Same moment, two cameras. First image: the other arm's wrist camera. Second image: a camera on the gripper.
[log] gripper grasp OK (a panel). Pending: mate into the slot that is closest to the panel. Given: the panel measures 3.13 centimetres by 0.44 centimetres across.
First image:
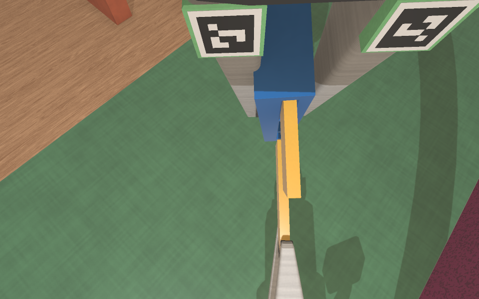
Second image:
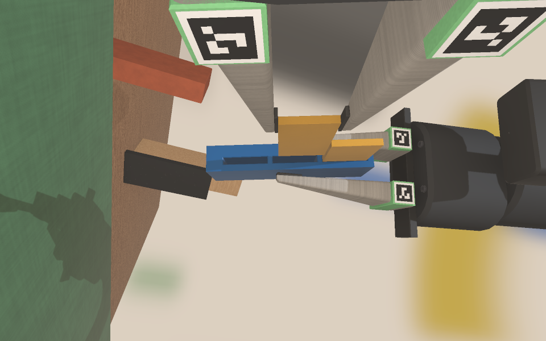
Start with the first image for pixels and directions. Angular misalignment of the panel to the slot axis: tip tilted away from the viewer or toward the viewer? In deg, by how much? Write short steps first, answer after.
If it were straight, the panel would be seen about 84° from end-on
It's seen about 84° from end-on
Its back end leans 84 - 84 = 0°
=> 0 degrees
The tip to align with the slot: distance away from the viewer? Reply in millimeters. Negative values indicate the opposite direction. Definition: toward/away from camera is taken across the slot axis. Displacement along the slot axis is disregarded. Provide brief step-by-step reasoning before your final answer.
The first image: tip at (280, 142), slot at (282, 127)
The second image: tip at (301, 152), slot at (294, 158)
Let g be the gap along the axis, d the offset away from the first image's camera, and s the offset to the right in the first image
s ≈ -1.6 mm
In the first image it looks 8.1 mm out along the axis: 0.99 g + 0.17 d = 8.1
In the second image it looks 3.4 mm across the axis (right is positive): -0.96 d + 0.29 s = 3.4
Solving: g = 8.9 mm, d = -4.0 mm
=> 4.0
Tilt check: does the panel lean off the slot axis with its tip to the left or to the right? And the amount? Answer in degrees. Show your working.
Tip at (280, 142)
30 mm back along its center line: (282, 200)
If it were straight, that would be at (282, 200)
The difference has a component of 0.6 px to the left
At about 1.96 px/mm, that's 0.6 / 1.96 = 0.3 mm
Its back end leans asin(0.3 / 30) = 1° that way, so its tip points to the right
=> right, 1 degree
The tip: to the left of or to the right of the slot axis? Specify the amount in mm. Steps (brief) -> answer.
Tip at (280, 142), slot at (282, 127)
Gap along the axis ≈ 8.9 mm
Pushed straight in, it lands at (279, 126)
Its miss has a component of 3.1 px to the left
Scale that way ≈ 1.89 px/mm
Offset = 3.1 / 1.89 = 1.6 mm
=> left, 1.6 mm
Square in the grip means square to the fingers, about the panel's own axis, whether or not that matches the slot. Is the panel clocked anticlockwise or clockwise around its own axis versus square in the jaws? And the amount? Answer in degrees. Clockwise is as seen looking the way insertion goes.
0 degrees
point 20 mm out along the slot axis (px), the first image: (284, 163)
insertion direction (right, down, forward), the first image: [-0.03, -1.00, 0.08]
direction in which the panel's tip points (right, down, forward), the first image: [-0.02, -1.00, 0.07]
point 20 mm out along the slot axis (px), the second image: (296, 150)
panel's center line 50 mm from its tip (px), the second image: (308, 123)
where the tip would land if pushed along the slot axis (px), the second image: (300, 156)
